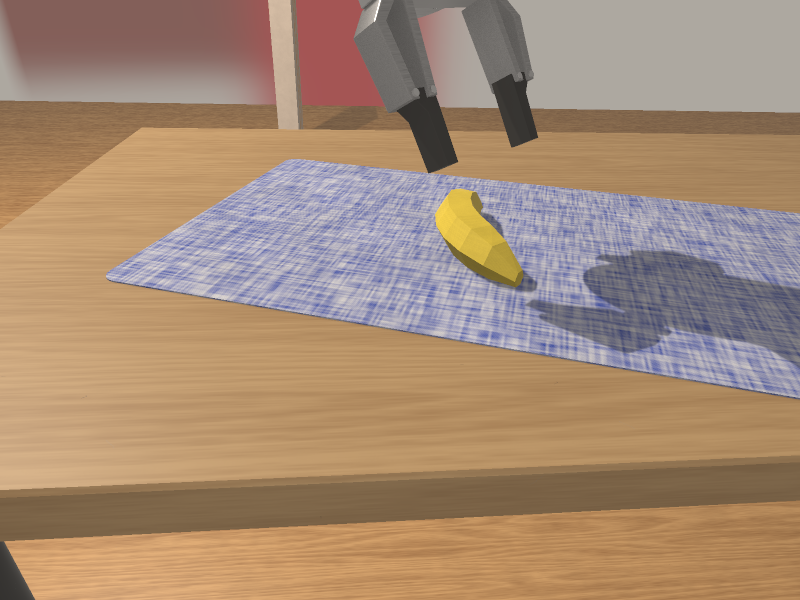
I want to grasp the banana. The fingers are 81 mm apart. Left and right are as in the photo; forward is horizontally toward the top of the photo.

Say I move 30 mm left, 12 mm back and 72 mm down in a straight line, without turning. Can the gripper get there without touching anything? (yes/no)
no
